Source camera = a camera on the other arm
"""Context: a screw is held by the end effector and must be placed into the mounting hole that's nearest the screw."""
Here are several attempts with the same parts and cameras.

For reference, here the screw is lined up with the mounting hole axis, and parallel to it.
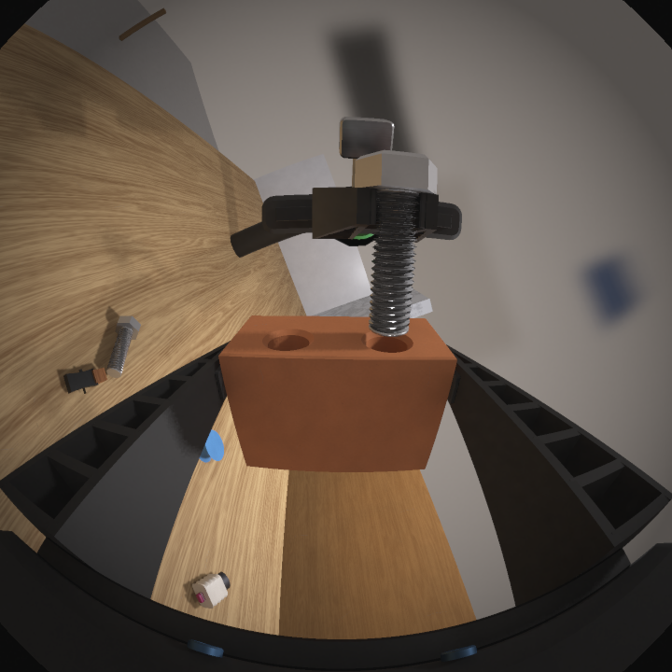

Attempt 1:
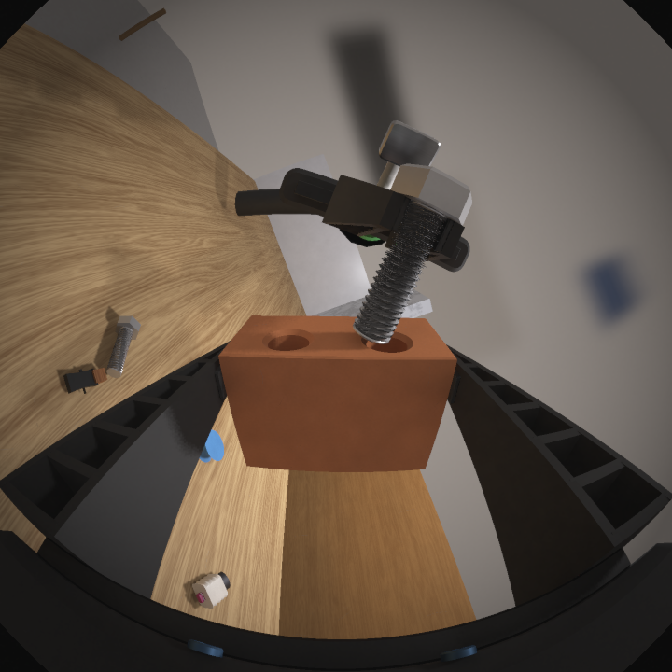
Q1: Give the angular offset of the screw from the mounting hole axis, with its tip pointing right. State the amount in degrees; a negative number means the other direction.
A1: -20

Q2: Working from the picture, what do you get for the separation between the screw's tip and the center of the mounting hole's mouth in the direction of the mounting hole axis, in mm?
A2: 2.7
